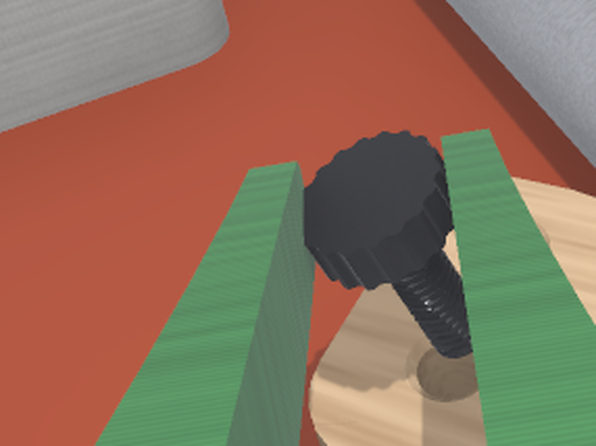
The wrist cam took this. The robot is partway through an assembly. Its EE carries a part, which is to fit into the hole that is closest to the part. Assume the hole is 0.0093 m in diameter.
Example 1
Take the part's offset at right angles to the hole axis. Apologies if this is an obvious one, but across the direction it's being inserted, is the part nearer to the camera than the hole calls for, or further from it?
nearer
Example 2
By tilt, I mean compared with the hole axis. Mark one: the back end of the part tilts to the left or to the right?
left
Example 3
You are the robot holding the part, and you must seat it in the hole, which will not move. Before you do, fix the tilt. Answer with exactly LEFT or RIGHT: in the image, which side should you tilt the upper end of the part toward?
RIGHT
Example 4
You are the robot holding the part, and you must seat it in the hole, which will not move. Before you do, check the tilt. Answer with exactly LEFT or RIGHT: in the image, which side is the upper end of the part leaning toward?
LEFT
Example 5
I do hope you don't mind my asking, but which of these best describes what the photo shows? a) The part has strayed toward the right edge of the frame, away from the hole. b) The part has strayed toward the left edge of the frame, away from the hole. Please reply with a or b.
a
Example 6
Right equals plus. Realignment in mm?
-2 mm
